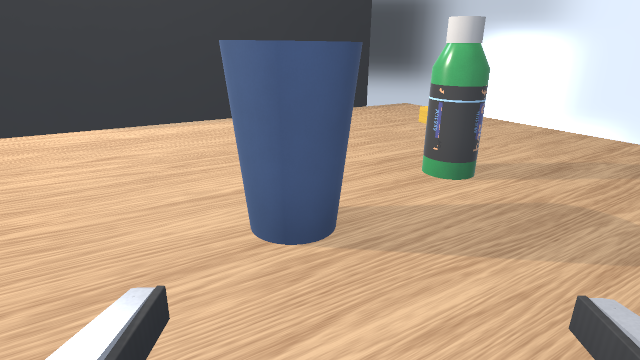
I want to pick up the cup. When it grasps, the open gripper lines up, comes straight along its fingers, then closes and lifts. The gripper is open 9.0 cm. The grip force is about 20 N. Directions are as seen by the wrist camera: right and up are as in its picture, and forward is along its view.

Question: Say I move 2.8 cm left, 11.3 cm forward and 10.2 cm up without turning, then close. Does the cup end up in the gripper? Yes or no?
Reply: Yes
